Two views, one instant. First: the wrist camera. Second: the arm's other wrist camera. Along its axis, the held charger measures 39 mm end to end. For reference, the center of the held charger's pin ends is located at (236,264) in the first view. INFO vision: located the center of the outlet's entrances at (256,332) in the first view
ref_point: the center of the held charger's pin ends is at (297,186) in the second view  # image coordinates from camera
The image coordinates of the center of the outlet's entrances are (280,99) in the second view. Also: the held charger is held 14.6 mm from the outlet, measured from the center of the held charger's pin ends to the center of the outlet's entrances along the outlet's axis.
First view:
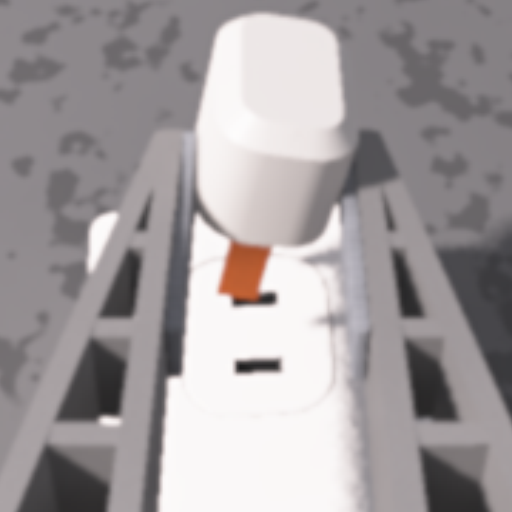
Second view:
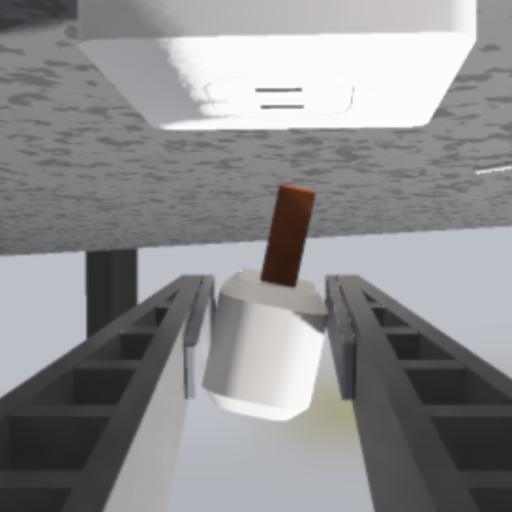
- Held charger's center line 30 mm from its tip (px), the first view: (276,118)
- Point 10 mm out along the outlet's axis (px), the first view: (255,298)
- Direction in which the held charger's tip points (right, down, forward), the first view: [-0.20, 0.73, 0.65]
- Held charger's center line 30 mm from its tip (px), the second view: (262,352)
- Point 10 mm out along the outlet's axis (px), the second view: (280,157)
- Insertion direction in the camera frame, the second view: [0.00, -1.00, 0.00]
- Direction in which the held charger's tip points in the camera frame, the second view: [0.20, -0.97, -0.14]
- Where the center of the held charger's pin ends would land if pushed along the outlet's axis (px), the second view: (297,103)
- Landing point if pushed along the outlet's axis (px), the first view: (238,315)
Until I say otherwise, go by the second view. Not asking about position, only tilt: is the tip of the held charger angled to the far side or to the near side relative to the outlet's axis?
Near side
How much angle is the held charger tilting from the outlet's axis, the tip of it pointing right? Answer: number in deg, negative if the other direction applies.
12
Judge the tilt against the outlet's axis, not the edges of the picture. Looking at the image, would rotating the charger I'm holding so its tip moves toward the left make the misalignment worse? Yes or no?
No
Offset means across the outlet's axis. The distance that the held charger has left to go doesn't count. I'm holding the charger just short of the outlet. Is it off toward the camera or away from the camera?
It's off away from the camera.
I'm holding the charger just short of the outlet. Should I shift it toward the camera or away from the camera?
I should shift it toward the camera.
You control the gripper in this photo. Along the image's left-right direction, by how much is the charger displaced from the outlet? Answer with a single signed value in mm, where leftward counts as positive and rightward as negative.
-2.9 mm
